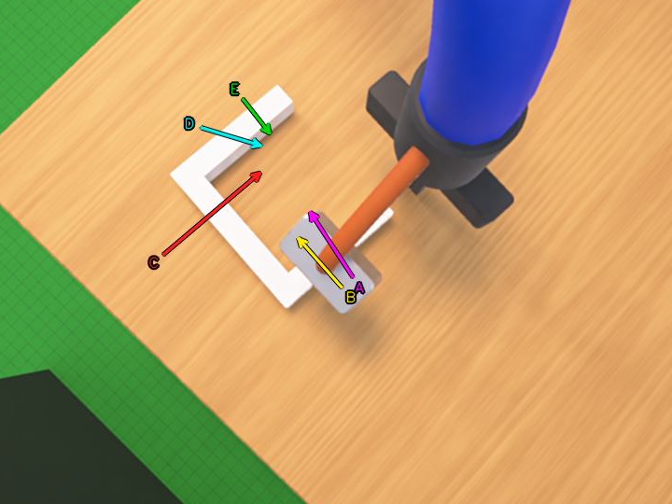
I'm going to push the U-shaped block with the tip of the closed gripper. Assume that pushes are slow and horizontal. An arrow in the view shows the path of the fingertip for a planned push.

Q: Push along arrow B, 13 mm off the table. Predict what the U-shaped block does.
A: It slides along with almost no turn.
